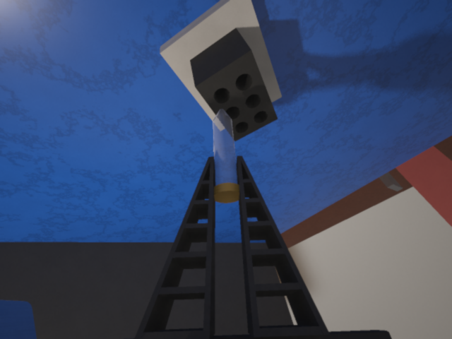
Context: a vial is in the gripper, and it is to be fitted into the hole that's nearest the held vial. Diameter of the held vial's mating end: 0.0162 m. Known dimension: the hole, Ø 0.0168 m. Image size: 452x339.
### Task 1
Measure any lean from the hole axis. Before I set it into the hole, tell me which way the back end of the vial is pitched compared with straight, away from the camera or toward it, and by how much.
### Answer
Away from the camera by 3°

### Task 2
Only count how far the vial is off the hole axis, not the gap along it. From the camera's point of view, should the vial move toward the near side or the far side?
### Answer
Toward the far side.

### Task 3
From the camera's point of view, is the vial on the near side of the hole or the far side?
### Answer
The near side.

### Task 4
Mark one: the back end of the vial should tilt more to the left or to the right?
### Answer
right

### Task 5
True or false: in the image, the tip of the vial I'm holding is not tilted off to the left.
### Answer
True

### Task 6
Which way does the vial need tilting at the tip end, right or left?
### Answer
Left

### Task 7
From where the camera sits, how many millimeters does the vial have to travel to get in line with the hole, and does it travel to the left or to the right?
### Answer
4.5 mm, to the right

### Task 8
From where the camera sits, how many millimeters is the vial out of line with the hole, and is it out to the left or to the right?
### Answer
4.5 mm, to the left
